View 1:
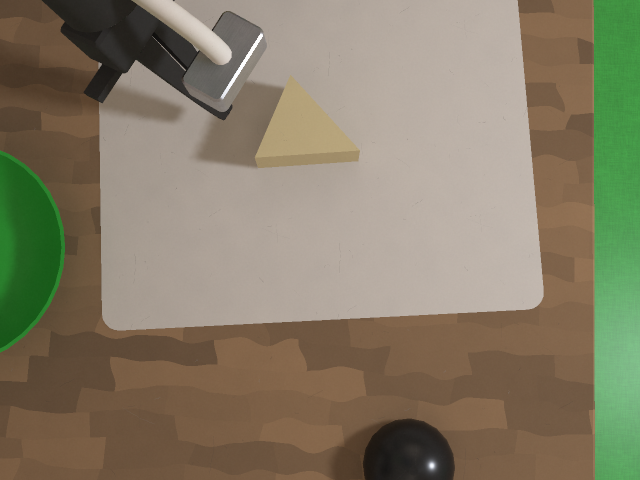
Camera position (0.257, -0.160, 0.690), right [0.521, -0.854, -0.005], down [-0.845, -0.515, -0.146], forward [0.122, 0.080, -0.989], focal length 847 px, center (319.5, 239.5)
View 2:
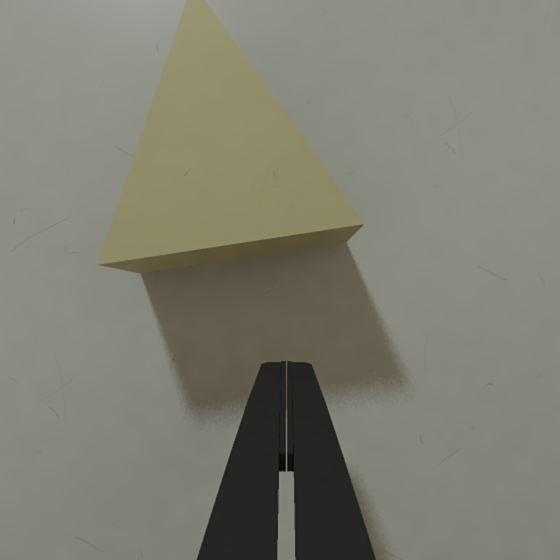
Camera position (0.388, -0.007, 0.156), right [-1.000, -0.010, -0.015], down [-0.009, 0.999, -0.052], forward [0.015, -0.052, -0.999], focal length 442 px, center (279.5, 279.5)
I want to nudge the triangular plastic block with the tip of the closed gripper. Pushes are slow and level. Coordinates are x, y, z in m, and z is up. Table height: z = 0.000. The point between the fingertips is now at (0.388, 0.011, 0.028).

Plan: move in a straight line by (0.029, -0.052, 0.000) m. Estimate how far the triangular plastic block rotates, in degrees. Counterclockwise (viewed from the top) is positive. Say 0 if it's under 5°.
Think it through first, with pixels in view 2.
The push goes from (286, 368) to (189, 189).
In view 2, it goes mostly up.
The center of mass is at (226, 174). Projected to the push's height, it's at (221, 164).
The push's line passes left of the center of mass.
Pushing up, left of the center of mass, turns it clockwise.
Answer: -19
